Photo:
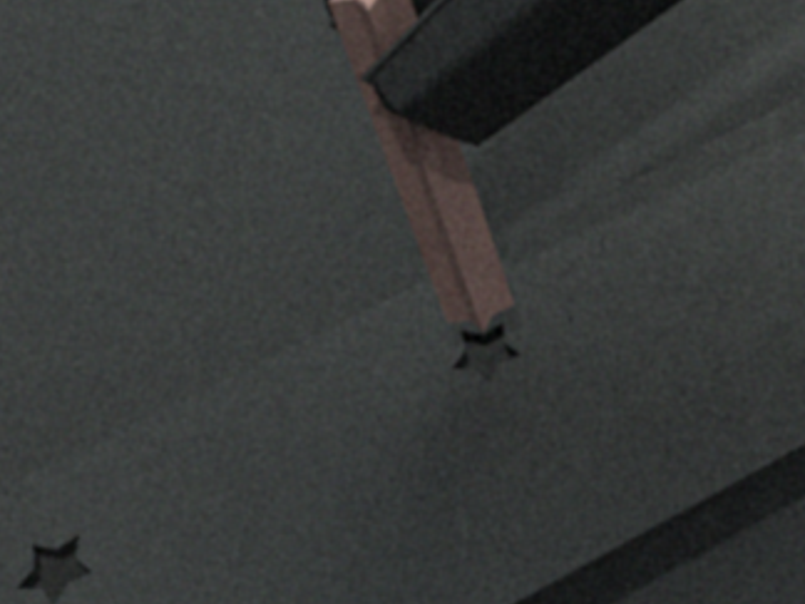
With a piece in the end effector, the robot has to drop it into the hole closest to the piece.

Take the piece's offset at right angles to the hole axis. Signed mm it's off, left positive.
-1 mm

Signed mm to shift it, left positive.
1 mm

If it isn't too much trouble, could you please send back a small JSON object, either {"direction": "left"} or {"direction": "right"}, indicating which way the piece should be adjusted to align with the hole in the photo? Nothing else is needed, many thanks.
{"direction": "left"}

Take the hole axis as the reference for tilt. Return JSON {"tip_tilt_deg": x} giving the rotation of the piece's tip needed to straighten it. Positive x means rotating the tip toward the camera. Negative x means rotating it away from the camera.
{"tip_tilt_deg": -10.2}

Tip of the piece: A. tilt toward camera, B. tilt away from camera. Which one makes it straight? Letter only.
B

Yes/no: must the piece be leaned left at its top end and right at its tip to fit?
no

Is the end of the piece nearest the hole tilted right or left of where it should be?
right

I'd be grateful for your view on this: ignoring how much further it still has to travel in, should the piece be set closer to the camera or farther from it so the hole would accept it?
closer

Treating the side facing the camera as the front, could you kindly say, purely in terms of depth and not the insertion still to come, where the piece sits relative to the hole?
Behind it
